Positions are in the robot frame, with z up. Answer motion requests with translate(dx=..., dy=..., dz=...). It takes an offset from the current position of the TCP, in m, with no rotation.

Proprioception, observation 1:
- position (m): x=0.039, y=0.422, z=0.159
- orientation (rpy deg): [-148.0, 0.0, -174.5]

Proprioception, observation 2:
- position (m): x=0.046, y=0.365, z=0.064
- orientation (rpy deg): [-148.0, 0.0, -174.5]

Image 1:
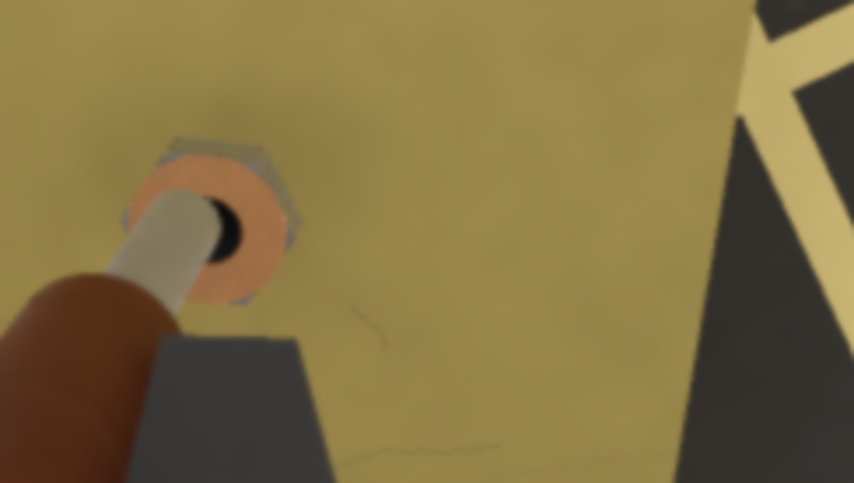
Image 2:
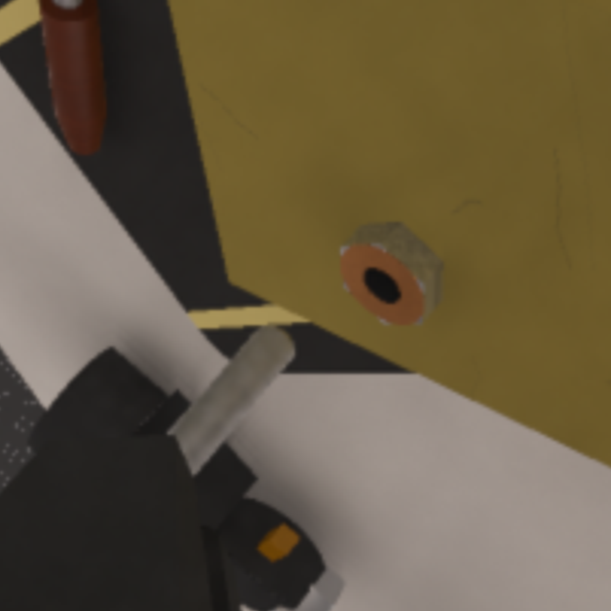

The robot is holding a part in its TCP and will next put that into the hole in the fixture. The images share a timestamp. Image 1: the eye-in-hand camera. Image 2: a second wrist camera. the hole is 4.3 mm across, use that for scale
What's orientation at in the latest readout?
[-148.0, 0.0, -174.5]
